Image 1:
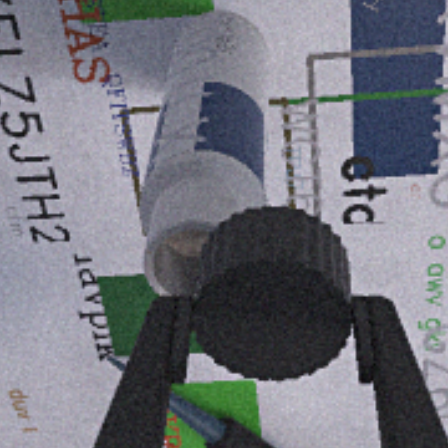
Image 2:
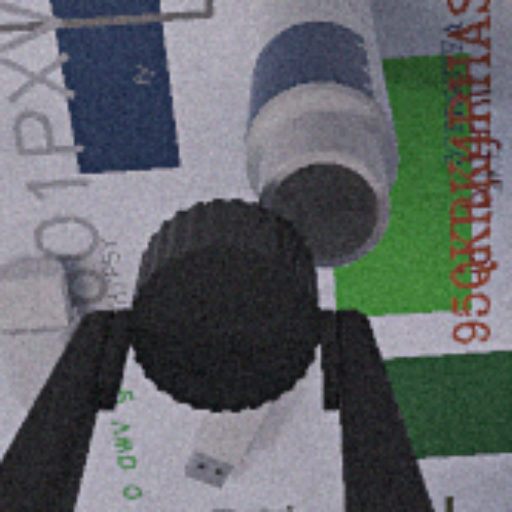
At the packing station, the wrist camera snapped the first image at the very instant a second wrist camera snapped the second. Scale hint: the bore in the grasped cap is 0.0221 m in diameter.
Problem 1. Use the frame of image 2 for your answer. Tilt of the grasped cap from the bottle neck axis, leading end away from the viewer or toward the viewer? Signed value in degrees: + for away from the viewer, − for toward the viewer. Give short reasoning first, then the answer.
If it were straight, the grasped cap would be seen about 31° from end-on
It's seen about 29° from end-on
Its back end leans 31 - 29 = 2° toward the viewer, so its leading end points away from the viewer
Answer: 2
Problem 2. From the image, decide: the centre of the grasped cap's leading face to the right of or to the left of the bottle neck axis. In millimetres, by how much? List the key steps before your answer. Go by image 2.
Leading end at (228, 279), bottle neck at (324, 212)
Gap along the axis ≈ 9.7 mm
Pushed straight on, it lands at (231, 248)
Its miss has a component of 91.6 px to the left
Scale that way ≈ 6.1 px/mm
Offset = 91.6 / 6.1 = 15.0 mm
Answer: Left, 15.0 mm
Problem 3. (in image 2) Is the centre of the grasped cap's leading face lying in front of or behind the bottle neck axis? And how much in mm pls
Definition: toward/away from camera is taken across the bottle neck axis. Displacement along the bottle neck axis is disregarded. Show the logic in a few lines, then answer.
Image 2: leading end at (228, 279), bottle neck at (324, 212)
Image 1: leading end at (274, 267), bottle neck at (197, 267)
Let g be the gap along the axis, d the offset away from image 2's camera, and s the offset to the right in image 2
s ≈ -15.0 mm
In image 2 it looks 9.7 mm out along the axis: 0.46 g + 0.88 d + 0.08 s = 9.7
In image 1 it looks -1.6 mm out along the axis: 0.58 g - 0.81 d + 0.09 s = -1.6
Solving: g = 9.7 mm, d = 7.3 mm
Answer: Behind, 7.3 mm
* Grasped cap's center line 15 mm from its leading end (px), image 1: (272, 320)
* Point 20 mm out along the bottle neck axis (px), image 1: (189, 331)
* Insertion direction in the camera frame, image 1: [0.00, -0.61, 0.79]
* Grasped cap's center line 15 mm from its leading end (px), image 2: (225, 329)
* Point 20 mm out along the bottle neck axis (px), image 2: (327, 275)
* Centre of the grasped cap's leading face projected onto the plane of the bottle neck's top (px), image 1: (273, 239)
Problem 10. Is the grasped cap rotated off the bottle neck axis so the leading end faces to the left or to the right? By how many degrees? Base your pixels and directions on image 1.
Right, 1 deg
